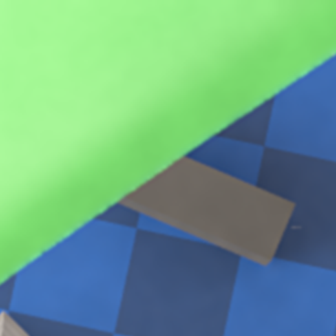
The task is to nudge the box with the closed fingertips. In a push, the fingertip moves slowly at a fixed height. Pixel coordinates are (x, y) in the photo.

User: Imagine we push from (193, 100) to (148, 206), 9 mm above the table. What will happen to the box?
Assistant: It slides, and turns counterclockwise by about 40° (seen from above).

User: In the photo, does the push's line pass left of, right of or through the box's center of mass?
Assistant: Left of it

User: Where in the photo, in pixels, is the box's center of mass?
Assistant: (202, 202)

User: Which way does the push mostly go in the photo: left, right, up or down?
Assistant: down
